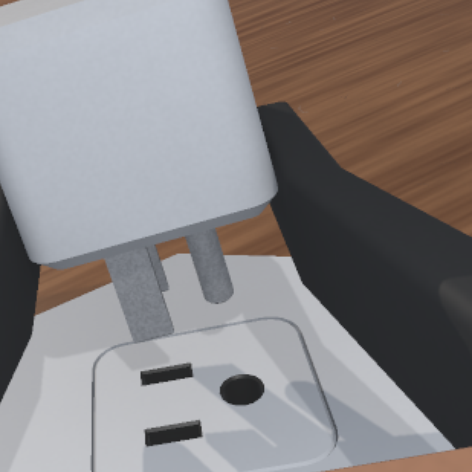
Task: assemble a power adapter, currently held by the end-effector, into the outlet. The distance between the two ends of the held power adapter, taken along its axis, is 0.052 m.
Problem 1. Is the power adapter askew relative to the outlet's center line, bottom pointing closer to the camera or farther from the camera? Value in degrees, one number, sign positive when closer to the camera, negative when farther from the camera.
5
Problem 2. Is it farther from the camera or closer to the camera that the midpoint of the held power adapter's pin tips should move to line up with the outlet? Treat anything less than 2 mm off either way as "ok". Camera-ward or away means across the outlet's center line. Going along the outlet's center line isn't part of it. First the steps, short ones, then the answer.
Bottom at (183, 306), outlet at (203, 396)
Gap along the axis ≈ 8.9 mm
Pushed straight in, it lands at (194, 350)
Its miss has a component of 46.2 px farther from the camera
Scale that way ≈ 4.32 px/mm
Offset = 46.2 / 4.32 = 10.7 mm
=> Closer
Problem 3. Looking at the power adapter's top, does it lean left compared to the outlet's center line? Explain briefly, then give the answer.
Bottom at (183, 306)
50 mm back along its center line: (86, 6)
If it were straight, that would be at (115, 4)
The difference has a component of 29.0 px left
At about 7.29 px/mm, that's 29.0 / 7.29 = 4.0 mm
Its top leans asin(4.0 / 50) = 5° that way, so its bottom points right
=> Yes
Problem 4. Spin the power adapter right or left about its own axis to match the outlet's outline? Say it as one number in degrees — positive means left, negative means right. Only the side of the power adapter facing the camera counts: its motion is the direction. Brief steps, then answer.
Across its bottom, its midline runs from (134, 319) to (234, 292)
Matched to the outlet, that would run from (134, 319) to (234, 292)
So it's rolled about 0°
=> 0
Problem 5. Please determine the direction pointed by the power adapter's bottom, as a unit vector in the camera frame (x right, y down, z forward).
[0.31, 0.90, 0.30]
